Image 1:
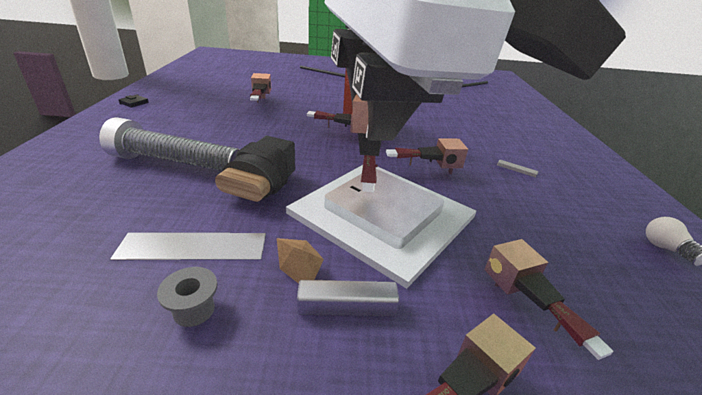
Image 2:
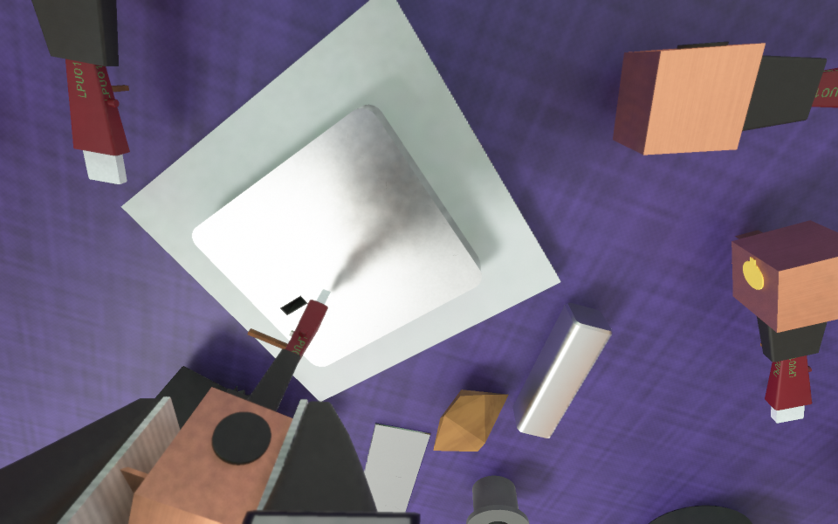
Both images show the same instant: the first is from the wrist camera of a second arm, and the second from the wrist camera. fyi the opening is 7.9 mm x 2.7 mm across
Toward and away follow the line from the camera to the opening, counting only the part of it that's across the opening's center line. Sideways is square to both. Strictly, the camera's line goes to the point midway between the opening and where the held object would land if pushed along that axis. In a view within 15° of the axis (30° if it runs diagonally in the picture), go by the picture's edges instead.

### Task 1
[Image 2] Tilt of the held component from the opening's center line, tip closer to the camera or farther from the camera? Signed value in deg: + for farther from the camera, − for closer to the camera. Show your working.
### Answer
If it were straight, the held component would be seen about 36° from end-on
It's seen about 40° from end-on
Its tail end leans 40 - 36 = 4° farther from the camera, so its tip points closer to the camera
Answer: -4
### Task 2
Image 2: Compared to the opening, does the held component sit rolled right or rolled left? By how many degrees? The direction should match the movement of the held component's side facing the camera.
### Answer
30 degrees left
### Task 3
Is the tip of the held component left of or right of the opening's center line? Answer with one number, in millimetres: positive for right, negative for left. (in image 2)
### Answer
+6.3
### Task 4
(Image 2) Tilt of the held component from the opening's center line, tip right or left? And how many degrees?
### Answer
1 degree right
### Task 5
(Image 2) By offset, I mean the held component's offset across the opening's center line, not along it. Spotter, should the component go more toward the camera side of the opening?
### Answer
No
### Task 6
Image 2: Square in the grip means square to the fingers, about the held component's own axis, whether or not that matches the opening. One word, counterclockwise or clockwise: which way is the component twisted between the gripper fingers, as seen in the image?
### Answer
clockwise
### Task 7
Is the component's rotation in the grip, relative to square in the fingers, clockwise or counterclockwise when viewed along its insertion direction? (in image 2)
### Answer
Clockwise
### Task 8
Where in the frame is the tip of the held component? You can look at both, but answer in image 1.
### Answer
(368, 190)
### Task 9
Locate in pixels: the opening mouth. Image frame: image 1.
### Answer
(355, 188)
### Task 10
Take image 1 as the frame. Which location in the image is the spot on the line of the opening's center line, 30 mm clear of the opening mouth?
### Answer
(359, 150)
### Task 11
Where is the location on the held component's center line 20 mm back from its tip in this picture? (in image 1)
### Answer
(369, 164)
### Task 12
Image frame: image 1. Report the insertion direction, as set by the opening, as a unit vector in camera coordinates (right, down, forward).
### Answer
[-0.07, 0.83, 0.56]
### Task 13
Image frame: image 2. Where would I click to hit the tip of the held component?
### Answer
(322, 299)
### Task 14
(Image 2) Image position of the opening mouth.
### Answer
(293, 305)
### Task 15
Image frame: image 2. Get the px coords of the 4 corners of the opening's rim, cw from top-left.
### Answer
(281, 308), (300, 296), (306, 303), (287, 314)
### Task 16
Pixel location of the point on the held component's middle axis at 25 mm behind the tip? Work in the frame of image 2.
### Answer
(288, 361)
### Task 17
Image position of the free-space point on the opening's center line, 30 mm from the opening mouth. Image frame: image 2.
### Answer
(250, 375)
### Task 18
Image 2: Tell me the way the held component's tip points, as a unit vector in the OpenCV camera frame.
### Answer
[0.09, -0.49, 0.86]
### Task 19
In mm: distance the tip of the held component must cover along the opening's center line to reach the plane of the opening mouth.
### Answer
4.4 mm
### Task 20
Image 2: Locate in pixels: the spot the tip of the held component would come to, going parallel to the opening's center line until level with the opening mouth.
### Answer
(327, 291)
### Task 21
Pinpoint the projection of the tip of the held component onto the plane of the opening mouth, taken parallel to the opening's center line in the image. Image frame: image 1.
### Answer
(367, 196)
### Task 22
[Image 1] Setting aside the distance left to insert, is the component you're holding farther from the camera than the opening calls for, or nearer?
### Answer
Nearer
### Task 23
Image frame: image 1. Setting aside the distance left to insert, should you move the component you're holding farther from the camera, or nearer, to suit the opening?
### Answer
Farther
